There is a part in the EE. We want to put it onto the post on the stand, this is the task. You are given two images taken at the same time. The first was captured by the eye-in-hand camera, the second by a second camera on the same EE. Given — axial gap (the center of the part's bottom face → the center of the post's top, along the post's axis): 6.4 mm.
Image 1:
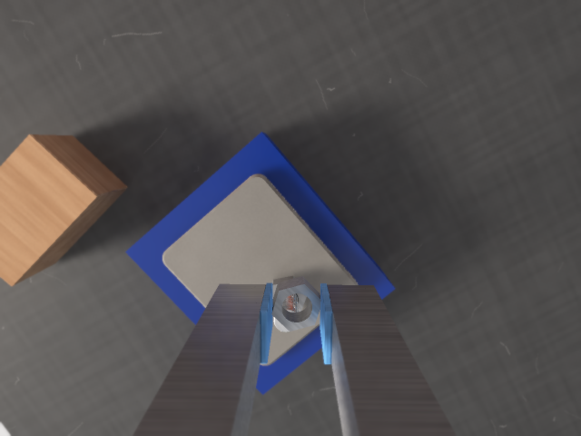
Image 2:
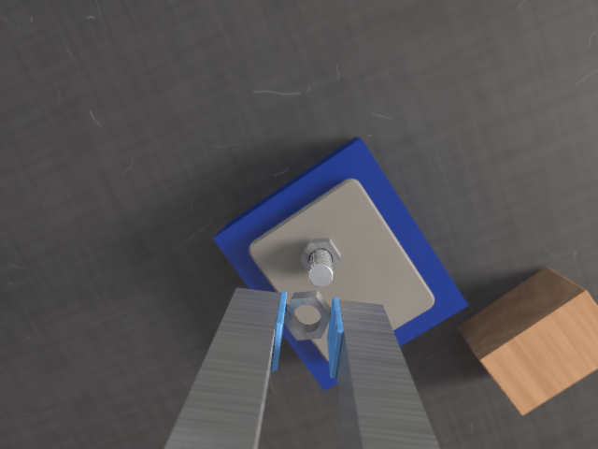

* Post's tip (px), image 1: (286, 320)
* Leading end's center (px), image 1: (295, 298)
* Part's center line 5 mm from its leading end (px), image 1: (296, 305)
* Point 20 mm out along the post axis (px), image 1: (285, 350)
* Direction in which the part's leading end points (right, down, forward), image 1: [-0.09, -0.22, 0.97]
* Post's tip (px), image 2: (320, 276)
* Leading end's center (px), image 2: (308, 311)
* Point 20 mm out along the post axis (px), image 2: (321, 298)
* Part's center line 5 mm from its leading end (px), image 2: (307, 316)
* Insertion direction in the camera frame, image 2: [0.03, -0.21, 0.98]
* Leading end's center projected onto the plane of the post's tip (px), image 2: (308, 303)
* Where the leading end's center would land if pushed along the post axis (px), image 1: (294, 291)
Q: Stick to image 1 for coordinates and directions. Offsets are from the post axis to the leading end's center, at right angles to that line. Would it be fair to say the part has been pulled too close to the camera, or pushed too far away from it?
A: pulled
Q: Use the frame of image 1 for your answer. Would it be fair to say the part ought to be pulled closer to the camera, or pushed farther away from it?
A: pushed
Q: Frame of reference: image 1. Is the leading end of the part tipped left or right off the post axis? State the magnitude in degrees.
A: Left, 4°
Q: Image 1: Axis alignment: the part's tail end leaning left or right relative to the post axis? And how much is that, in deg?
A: Right, 4°
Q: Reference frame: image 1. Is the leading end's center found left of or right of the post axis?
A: Right
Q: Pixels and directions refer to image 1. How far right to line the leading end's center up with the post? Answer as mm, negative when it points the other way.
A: -2.8
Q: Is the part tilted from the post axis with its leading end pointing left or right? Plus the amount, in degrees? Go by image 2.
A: Right, 3°
